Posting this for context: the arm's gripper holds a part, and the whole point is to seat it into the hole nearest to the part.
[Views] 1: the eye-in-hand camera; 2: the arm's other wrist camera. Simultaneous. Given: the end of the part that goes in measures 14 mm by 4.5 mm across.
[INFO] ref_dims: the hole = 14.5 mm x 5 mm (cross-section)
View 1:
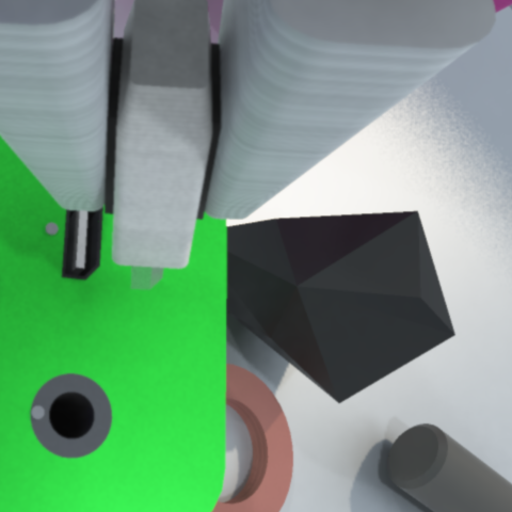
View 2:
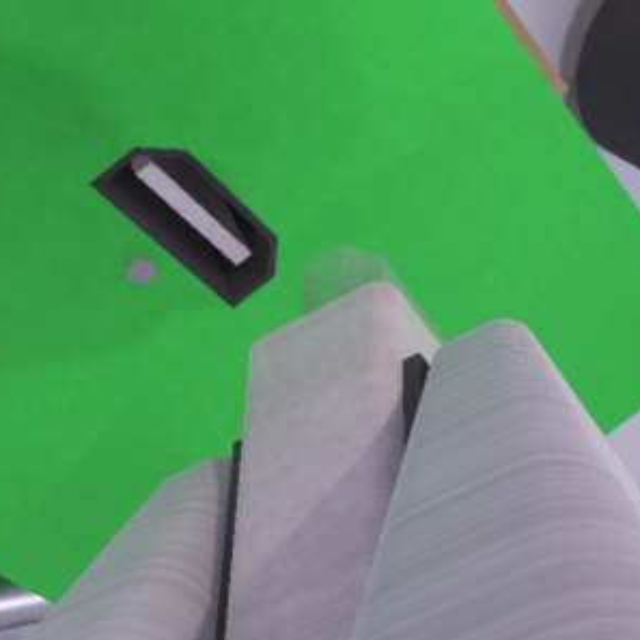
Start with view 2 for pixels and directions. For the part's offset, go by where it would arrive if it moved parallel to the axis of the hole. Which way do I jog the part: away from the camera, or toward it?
toward
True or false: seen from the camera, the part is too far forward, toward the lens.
False
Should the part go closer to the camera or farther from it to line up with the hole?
Closer
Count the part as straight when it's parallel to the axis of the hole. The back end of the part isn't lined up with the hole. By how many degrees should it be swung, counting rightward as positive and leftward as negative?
+17°
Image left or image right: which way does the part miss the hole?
Image right
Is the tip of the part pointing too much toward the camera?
No
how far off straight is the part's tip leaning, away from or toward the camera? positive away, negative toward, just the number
+12°
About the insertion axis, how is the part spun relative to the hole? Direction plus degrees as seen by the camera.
CW 3°
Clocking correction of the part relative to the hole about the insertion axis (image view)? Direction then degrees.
CCW 3 deg
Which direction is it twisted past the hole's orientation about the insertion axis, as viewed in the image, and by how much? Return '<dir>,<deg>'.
clockwise,3
